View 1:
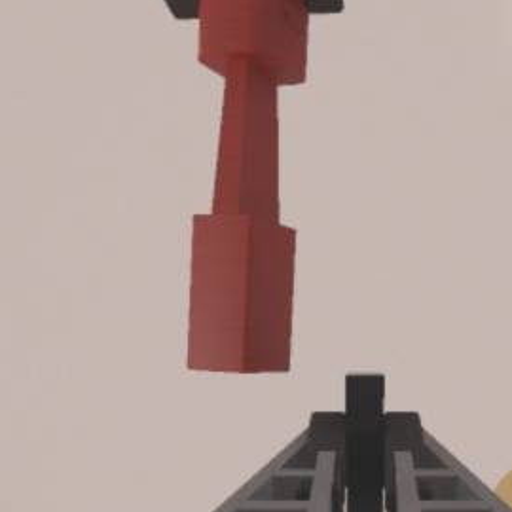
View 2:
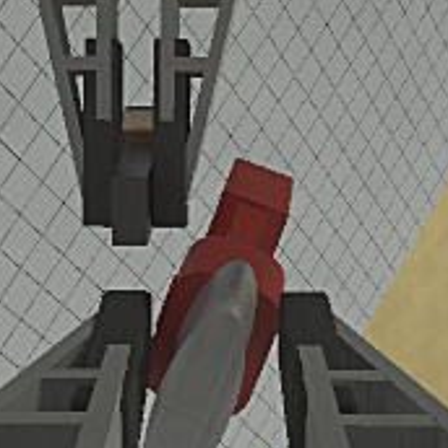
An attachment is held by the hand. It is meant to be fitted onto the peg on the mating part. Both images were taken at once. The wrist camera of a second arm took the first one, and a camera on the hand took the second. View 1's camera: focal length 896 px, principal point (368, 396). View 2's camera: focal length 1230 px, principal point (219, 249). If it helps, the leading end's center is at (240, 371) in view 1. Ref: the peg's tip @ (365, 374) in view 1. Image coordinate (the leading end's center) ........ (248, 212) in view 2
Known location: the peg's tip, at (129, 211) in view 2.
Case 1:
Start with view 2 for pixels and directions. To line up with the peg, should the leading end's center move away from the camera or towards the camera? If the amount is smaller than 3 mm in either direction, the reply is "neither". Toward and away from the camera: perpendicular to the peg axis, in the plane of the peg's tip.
away
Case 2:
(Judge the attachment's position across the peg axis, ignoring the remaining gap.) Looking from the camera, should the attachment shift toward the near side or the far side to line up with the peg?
Far side
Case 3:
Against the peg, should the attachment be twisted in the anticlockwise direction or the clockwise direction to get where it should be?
anticlockwise
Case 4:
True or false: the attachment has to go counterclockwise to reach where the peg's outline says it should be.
True.
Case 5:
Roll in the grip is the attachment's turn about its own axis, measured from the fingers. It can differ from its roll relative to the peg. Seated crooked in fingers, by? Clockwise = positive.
+20°
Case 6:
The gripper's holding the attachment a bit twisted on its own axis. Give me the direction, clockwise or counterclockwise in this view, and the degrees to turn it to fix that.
Counterclockwise, 20°
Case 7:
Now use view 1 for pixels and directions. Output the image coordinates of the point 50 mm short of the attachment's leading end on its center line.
(253, 68)
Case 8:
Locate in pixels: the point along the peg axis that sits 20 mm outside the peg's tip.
(365, 254)
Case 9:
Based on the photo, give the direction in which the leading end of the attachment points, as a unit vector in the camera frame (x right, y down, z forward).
[-0.05, 1.00, 0.06]
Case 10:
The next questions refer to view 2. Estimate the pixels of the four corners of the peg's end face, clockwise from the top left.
(110, 176), (146, 176), (147, 245), (111, 245)
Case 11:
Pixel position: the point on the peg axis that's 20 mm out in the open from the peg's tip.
(114, 242)
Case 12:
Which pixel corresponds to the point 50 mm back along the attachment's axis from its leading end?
(222, 303)
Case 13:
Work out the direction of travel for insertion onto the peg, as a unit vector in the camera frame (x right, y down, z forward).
[0.04, -0.28, 0.96]
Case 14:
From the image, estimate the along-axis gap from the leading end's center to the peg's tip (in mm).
0.5 mm
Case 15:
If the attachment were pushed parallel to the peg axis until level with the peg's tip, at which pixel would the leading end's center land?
(248, 211)
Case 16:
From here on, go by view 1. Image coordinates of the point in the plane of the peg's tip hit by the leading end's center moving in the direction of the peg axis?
(240, 374)
